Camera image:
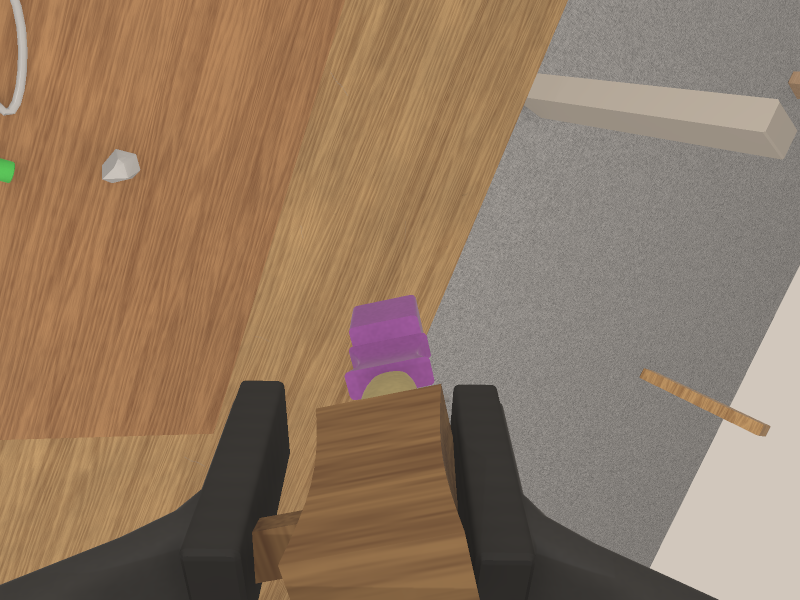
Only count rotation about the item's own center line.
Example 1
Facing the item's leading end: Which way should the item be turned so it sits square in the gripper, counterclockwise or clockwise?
Counterclockwise
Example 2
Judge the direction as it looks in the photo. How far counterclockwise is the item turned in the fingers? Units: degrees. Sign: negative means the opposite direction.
+14
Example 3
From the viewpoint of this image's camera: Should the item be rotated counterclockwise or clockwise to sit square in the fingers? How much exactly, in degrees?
14° clockwise
